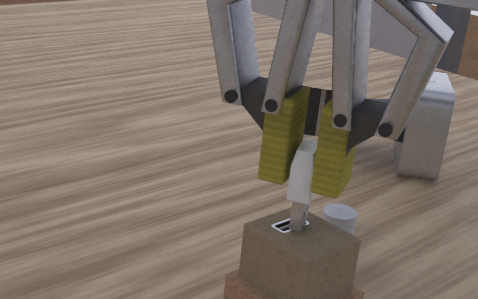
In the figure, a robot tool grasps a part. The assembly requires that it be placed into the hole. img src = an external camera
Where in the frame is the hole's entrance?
[290, 224]

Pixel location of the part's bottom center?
[297, 223]

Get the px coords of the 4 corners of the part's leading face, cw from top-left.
[295, 215], [306, 218], [300, 232], [288, 229]

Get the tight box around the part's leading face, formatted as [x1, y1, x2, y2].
[288, 215, 306, 232]

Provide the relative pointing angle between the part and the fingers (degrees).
0

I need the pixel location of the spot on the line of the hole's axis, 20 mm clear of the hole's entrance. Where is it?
[297, 175]

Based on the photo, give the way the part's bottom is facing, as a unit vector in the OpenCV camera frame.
[-0.10, 0.92, 0.37]

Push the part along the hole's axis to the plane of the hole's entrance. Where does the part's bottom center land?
[297, 226]

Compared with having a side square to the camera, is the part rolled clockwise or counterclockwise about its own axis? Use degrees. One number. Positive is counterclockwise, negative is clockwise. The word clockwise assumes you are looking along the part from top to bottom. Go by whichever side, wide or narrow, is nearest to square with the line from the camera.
-8

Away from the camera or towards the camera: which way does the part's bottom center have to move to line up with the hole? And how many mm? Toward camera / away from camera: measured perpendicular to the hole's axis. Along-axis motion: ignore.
0.5 mm away

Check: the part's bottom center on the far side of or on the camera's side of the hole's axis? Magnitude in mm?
0.5 mm to the camera's side

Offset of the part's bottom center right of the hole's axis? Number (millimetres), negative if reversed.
2.7

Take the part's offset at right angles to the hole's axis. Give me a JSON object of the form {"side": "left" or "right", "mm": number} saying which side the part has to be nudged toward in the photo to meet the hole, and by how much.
{"side": "left", "mm": 2.7}

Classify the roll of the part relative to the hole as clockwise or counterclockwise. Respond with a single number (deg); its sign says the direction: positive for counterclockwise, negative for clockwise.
31

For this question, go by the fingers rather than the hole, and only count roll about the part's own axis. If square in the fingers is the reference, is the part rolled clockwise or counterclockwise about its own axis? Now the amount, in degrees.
6° counterclockwise
